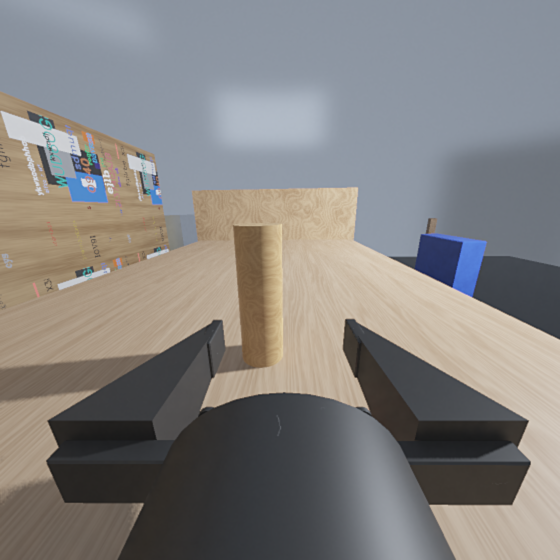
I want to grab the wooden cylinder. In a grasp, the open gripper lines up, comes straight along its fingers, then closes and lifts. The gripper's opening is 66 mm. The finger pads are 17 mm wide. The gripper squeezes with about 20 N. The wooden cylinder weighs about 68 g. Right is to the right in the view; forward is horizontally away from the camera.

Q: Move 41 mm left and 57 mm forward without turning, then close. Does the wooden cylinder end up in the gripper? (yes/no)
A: no

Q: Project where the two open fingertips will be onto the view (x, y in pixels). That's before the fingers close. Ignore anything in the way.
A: (190, 298) and (272, 297)

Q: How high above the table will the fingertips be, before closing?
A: 56 mm

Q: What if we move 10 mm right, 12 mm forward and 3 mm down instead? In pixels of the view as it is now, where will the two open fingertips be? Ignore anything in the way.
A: (245, 328) and (353, 328)

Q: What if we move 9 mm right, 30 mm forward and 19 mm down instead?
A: (249, 335) and (342, 334)
